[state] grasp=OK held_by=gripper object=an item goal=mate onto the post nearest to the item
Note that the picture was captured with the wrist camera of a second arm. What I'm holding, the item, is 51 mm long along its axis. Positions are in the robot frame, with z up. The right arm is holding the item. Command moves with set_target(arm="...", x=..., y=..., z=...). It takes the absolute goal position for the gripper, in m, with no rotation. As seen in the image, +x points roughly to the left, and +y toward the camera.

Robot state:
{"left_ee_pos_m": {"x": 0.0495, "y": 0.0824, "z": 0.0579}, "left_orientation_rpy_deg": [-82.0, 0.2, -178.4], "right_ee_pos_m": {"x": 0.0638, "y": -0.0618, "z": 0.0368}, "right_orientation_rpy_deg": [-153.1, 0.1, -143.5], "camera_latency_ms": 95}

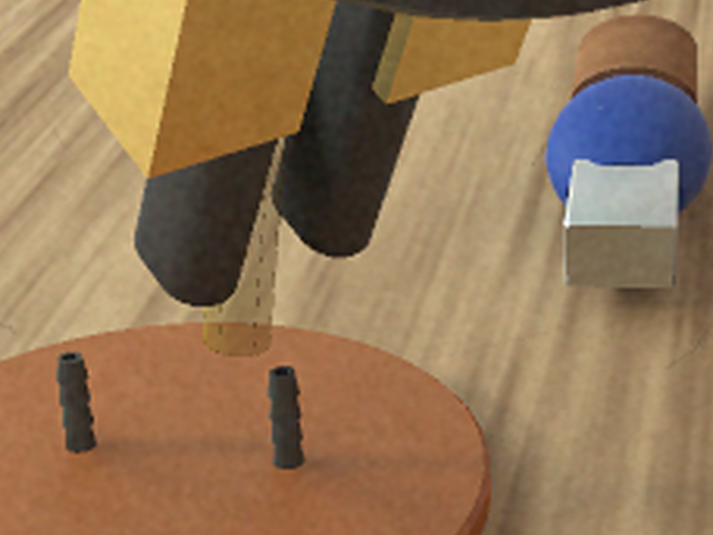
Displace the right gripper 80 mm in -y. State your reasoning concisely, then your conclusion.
Now at {"x": 0.0638, "y": -0.0618, "z": 0.0368}
Move by {"x": 0.0000, "y": -0.0800, "z": 0.0000}
x: 0.0638 + 0.0000 = 0.0638
y: -0.0618 - 0.0800 = -0.1418
z: 0.0368 + 0.0000 = 0.0368
Answer: set_target(arm="right", x=0.0638, y=-0.1418, z=0.0368)
